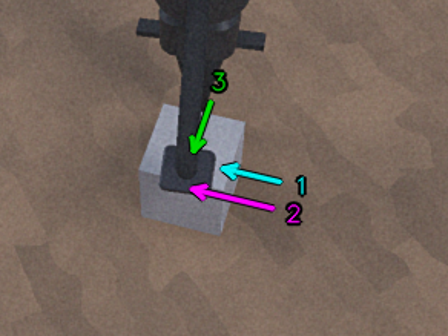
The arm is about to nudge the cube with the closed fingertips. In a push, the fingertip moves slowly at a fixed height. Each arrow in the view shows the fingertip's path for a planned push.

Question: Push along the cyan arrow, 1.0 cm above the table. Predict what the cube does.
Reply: It slides, and turns counterclockwise by about 20° (seen from above).
